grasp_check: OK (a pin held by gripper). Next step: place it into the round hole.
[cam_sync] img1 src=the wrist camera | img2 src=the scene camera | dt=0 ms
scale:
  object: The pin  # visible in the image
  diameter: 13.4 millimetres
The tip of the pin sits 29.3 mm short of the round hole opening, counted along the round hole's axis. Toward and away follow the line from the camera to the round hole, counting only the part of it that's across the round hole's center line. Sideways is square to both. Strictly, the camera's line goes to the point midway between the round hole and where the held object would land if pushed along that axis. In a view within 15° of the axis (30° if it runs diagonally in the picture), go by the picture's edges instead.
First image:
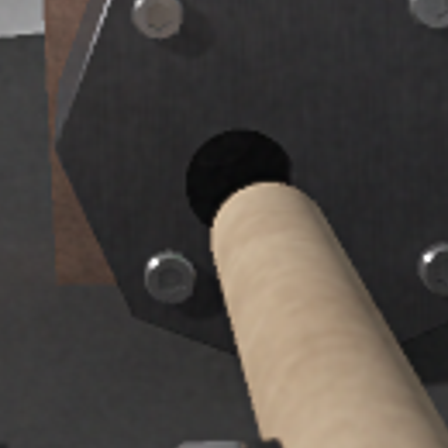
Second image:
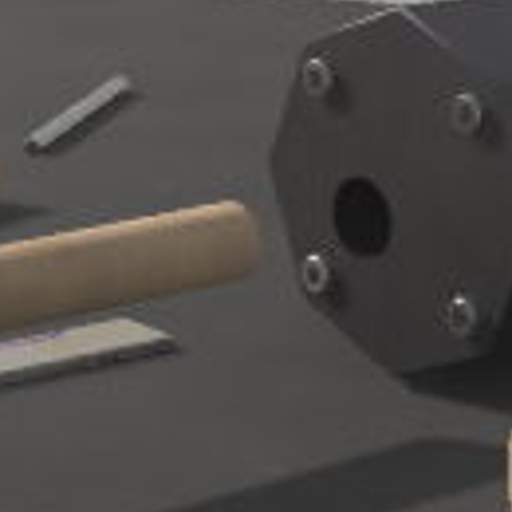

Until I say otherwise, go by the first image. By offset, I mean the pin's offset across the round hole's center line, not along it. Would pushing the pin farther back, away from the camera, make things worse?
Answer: No
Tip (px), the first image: (270, 240)
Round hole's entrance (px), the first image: (241, 184)
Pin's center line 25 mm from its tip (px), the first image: (301, 316)
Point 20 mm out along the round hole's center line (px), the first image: (260, 225)
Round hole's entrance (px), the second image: (361, 218)
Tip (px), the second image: (235, 240)
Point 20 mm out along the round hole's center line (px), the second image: (276, 236)
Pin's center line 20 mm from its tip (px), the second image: (140, 260)
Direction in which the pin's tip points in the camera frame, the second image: [0.65, -0.18, 0.73]
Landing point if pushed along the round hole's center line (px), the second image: (361, 213)
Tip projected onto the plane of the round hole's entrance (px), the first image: (240, 177)
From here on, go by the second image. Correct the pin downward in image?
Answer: Yes
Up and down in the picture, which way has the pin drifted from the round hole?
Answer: Up
